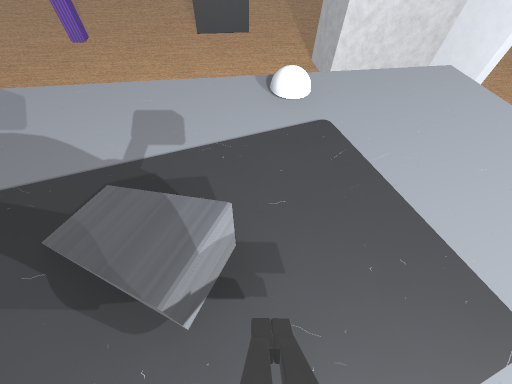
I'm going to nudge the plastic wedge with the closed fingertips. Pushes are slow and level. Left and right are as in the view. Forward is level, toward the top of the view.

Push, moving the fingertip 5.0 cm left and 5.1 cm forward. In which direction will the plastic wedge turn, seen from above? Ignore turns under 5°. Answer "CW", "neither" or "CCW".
CCW

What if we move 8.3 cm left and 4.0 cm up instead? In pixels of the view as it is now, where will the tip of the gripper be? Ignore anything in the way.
(29, 303)

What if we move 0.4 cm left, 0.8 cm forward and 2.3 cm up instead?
(265, 294)

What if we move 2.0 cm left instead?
(229, 324)
